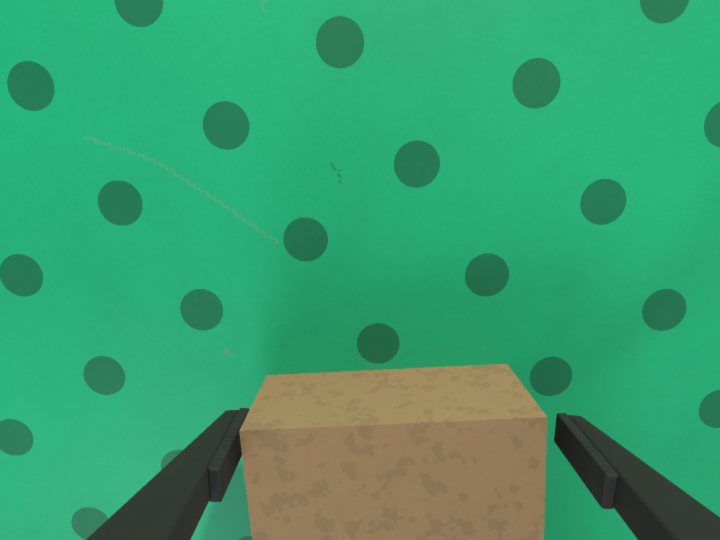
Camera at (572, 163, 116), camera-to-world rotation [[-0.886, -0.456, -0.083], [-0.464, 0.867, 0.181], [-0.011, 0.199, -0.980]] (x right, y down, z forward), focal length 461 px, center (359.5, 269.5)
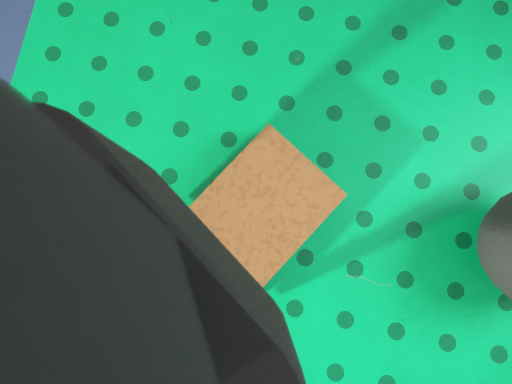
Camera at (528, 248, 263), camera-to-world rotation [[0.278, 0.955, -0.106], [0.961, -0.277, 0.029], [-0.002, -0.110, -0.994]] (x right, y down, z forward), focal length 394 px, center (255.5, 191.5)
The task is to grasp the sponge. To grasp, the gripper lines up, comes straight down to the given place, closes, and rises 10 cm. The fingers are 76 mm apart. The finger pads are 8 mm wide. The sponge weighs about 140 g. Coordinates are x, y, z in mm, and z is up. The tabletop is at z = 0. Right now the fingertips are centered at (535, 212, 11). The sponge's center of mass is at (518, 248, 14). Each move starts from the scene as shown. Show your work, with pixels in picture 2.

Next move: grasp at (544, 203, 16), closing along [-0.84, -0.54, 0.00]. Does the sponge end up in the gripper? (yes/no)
Open fingertips: (148, 239) and (240, 323)
Their height above the table: 16 mm
Way in: clear.
The fingers overlap it by 11 mm from their tips.
They meet a corner or a slope.
That's too steep for friction to hold.
Answer: no

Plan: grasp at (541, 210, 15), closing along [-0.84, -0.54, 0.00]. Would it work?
Open fingertips: (159, 231) and (250, 314)
Their height above the table: 15 mm
Way in: clear.
The fingers overlap it by 13 mm from their tips.
Width at the pads: 64 mm
Once gripped, the pads press on it head-on.
Weight: about 140 g
Center of mass: (252, 219), 44 mm horizontally from the middle of where it's gripped
The pads can hold that.
Answer: Yes
